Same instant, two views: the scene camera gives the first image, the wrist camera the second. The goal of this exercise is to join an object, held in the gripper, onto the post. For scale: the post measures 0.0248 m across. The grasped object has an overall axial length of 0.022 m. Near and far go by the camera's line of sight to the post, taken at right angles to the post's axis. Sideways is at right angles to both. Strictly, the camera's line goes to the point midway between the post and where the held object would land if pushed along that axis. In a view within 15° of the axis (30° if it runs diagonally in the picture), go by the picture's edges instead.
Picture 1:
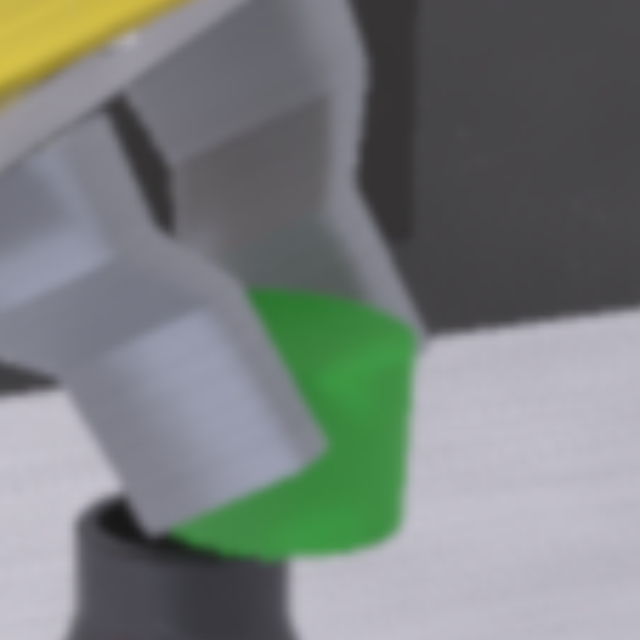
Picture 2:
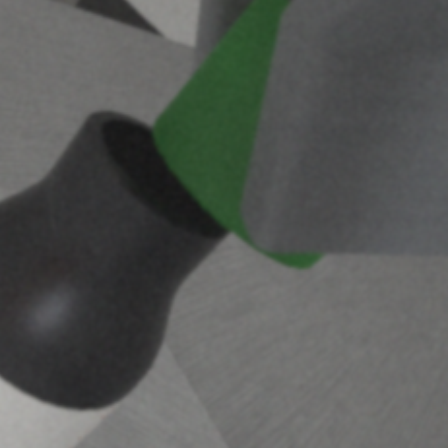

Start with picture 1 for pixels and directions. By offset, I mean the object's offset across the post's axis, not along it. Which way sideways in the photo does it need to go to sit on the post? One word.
left

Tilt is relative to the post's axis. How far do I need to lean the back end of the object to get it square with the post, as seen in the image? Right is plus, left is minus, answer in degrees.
-3°

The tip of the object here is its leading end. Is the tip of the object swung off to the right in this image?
No.

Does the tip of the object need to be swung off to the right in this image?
Yes.

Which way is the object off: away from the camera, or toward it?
toward
